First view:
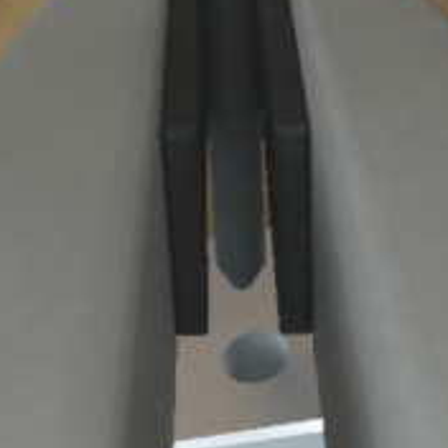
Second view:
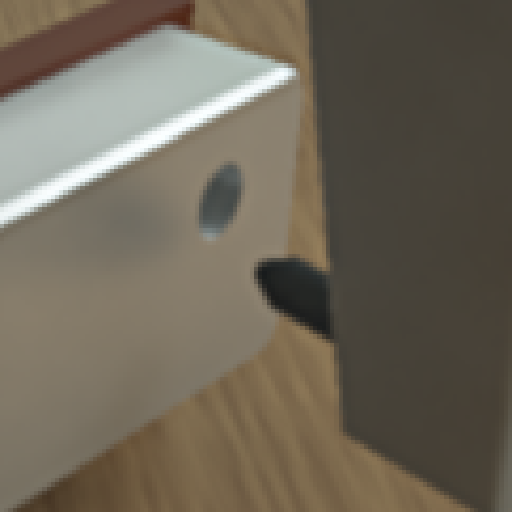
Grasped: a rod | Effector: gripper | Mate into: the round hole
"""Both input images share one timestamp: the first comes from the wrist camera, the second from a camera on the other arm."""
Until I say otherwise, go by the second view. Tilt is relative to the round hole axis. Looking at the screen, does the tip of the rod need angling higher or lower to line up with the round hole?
Lower
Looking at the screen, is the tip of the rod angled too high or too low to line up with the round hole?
Too high
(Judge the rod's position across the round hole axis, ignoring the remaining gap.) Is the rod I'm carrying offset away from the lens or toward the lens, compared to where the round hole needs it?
It's offset away from the lens.
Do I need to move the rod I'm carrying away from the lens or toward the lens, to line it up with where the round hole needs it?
I need to move it toward the lens.
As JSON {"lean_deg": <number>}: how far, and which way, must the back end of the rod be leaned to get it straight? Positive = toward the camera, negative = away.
{"lean_deg": -10}
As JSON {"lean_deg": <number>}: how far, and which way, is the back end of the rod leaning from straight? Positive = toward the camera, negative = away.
{"lean_deg": 10}
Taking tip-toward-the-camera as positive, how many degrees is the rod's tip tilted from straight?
-10 degrees
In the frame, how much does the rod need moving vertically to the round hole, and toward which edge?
4.3 mm, toward the top edge
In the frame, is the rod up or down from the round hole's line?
It's down from the line in the frame.
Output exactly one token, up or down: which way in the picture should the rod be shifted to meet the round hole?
up
